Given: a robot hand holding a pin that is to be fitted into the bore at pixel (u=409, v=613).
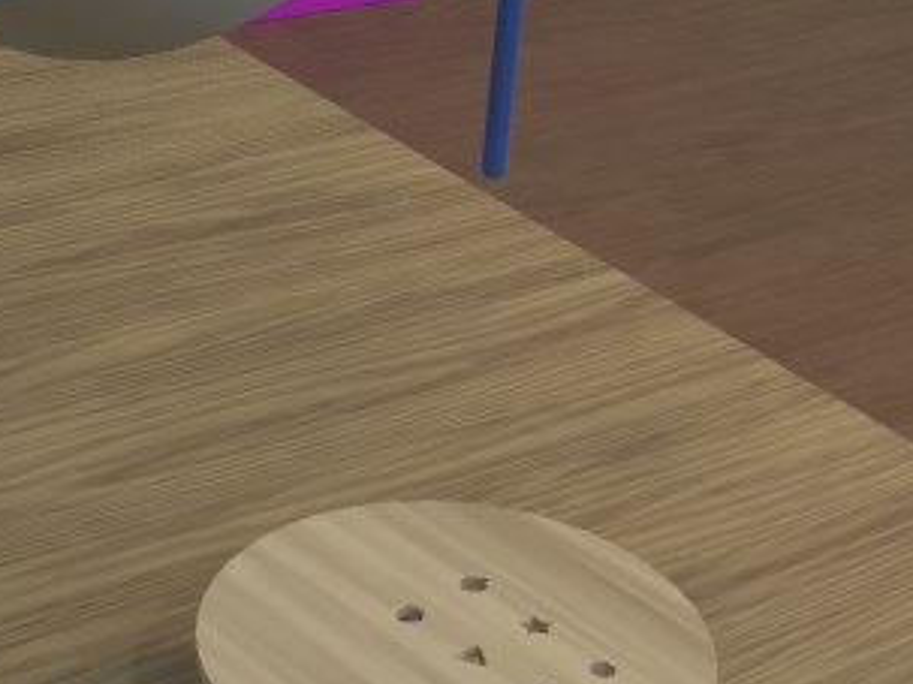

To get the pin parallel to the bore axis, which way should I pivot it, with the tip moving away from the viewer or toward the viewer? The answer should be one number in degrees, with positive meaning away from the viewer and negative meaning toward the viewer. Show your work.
If it were straight, the pin would be seen about 67° from end-on
It's seen about 64° from end-on
Its rear end leans 67 - 64 = 3° toward the viewer, so its tip points away from the viewer
=> -3
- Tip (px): (492, 178)
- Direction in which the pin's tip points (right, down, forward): [-0.10, 0.91, 0.40]
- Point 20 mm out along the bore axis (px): (419, 516)
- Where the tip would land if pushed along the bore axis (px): (442, 625)
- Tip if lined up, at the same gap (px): (456, 168)
